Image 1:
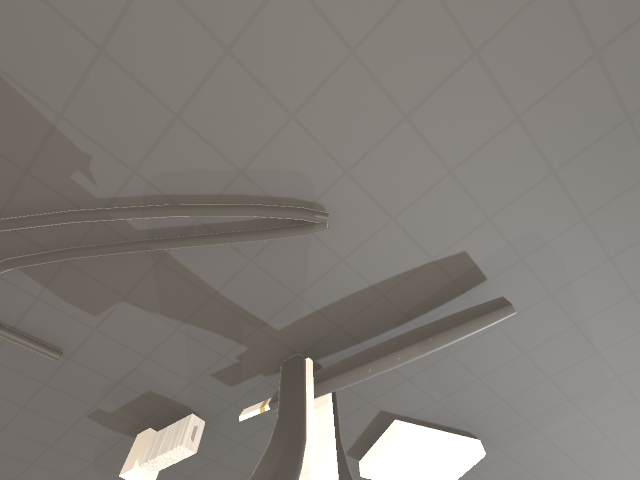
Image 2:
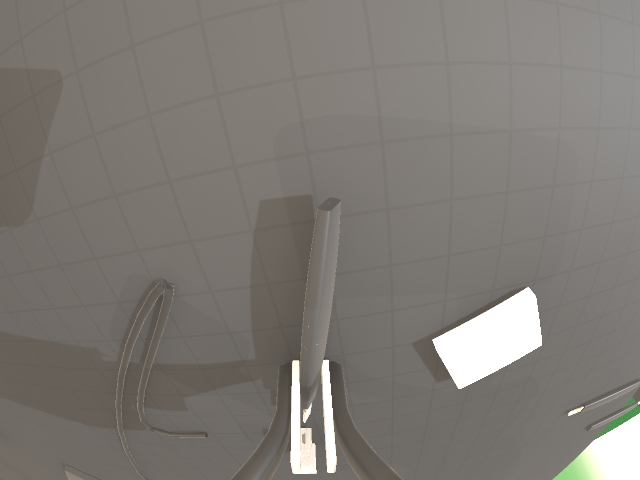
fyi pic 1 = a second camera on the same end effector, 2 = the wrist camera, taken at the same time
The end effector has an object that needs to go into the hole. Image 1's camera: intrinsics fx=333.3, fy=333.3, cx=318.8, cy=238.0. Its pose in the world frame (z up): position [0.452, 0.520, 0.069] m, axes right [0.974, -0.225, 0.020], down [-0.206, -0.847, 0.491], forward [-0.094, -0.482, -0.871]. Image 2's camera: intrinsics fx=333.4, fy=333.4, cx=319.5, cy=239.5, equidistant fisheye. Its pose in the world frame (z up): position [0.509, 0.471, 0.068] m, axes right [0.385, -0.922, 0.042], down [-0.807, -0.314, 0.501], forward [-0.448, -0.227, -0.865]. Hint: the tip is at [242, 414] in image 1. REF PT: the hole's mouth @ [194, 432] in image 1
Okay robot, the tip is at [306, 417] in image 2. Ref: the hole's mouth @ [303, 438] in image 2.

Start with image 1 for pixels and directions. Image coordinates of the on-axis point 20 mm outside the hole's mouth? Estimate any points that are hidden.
[241, 409]
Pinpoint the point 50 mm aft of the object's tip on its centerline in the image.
[393, 352]
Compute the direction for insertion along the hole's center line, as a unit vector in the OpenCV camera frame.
[-0.81, 0.52, 0.27]
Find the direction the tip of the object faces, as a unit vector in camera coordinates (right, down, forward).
[-0.86, 0.46, 0.24]
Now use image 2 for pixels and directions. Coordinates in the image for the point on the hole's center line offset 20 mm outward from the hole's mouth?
[301, 414]
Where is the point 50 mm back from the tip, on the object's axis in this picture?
[317, 318]
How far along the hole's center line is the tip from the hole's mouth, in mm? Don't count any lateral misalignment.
19 mm
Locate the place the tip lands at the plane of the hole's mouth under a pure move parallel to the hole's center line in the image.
[307, 439]
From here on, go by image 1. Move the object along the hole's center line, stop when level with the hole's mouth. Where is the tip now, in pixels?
[196, 437]
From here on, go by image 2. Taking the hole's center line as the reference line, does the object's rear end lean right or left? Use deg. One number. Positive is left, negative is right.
-5
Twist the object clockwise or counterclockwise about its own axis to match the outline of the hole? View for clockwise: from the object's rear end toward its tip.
Counterclockwise
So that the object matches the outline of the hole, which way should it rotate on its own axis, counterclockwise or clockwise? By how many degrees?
Counterclockwise, 26°
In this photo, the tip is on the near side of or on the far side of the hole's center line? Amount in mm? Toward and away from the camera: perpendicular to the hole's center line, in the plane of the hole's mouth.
Near side, 1 mm
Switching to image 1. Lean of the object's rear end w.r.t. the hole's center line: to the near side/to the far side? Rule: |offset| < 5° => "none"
none
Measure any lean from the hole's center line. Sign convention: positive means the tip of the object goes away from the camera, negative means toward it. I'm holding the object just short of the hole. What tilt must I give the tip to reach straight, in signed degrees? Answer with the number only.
3
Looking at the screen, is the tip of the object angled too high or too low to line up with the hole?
Too high
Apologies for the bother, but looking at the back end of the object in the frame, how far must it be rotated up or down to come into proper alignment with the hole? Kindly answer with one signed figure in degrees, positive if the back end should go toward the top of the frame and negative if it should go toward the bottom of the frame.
+3°
